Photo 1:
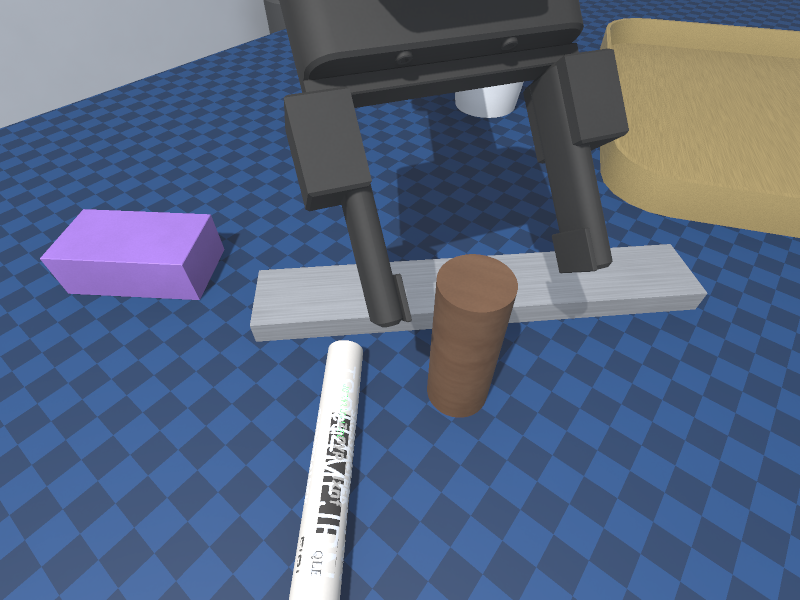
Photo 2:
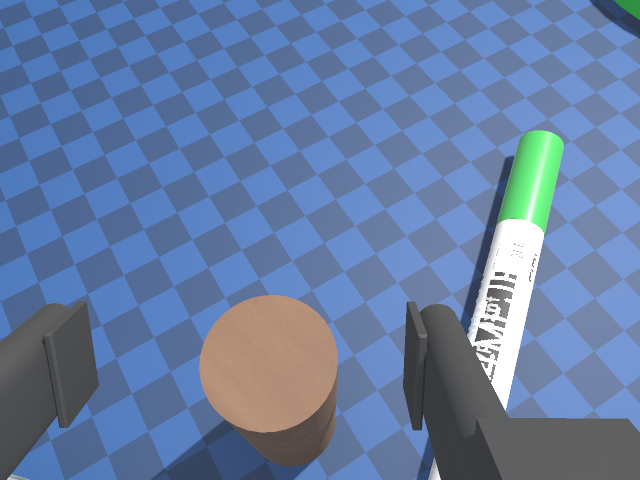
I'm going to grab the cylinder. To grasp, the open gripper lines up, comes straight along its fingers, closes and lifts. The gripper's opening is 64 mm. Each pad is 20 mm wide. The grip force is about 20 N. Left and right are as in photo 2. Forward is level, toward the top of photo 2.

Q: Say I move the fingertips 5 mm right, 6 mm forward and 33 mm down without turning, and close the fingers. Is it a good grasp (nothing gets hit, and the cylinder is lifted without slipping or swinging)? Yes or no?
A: Yes
